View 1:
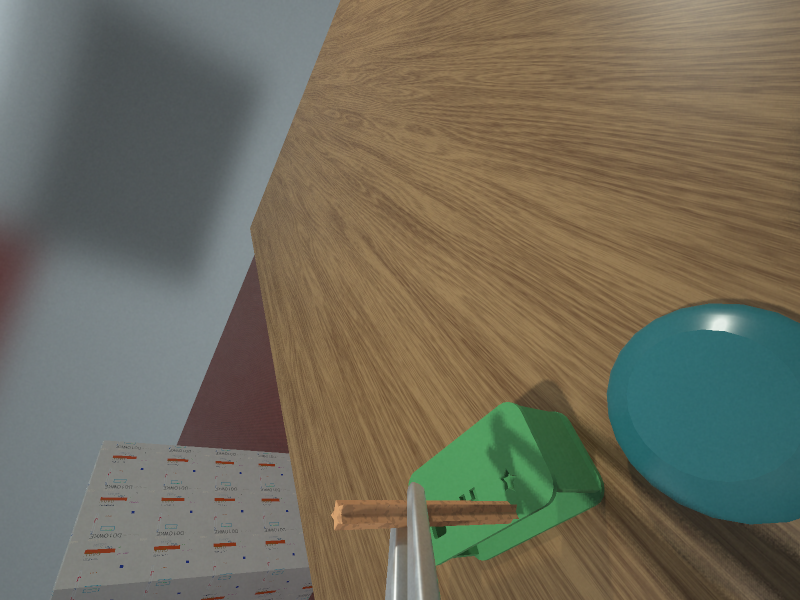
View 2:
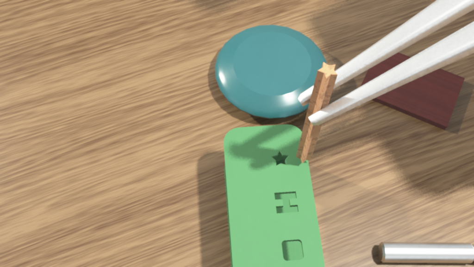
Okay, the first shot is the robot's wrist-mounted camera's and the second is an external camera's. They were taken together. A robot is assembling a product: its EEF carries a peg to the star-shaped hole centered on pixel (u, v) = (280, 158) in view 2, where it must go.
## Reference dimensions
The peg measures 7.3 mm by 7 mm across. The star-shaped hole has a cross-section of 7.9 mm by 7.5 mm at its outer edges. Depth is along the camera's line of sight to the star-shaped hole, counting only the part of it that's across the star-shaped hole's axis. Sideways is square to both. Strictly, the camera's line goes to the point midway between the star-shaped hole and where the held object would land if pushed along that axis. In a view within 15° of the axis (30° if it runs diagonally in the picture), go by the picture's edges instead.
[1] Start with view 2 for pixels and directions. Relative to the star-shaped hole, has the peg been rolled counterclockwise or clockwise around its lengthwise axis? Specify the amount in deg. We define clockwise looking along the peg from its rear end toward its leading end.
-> Counterclockwise, 17°

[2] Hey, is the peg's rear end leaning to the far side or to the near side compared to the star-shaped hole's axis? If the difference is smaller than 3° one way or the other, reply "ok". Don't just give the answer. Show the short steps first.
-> Leading end at [303, 156]
50 mm back along its center line: [319, 101]
If it were straight, that would be at [319, 101]
The difference has a component of 0.0 px to the near side
At about 2.11 px/mm, that's 0.0 / 2.11 = 0.0 mm
Its rear end leans asin(0.0 / 50) = 0° that way
Final answer: ok
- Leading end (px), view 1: [511, 512]
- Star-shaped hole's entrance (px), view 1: [507, 481]
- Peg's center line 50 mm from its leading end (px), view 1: [401, 513]
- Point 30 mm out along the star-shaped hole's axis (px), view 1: [450, 478]
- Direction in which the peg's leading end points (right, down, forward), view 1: [0.81, 0.27, 0.52]
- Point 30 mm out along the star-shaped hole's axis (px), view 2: [286, 128]
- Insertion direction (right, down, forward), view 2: [0.00, 0.48, 0.88]
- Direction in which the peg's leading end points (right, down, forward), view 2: [0.00, 0.48, 0.88]
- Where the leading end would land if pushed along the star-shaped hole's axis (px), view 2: [302, 159]
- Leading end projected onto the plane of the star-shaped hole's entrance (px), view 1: [517, 512]
